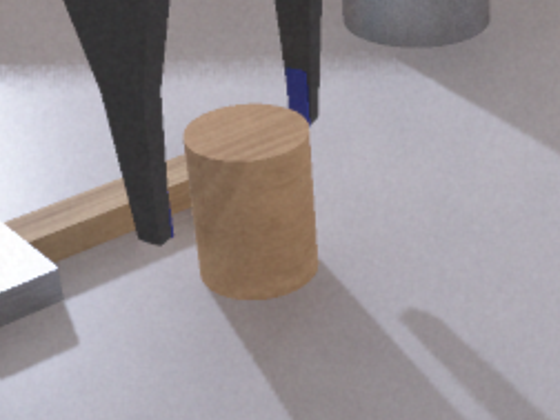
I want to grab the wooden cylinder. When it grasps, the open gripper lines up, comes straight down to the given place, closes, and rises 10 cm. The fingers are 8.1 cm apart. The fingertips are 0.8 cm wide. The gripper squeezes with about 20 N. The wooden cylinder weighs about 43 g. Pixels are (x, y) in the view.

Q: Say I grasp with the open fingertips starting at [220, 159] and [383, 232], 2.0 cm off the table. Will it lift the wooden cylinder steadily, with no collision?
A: No.
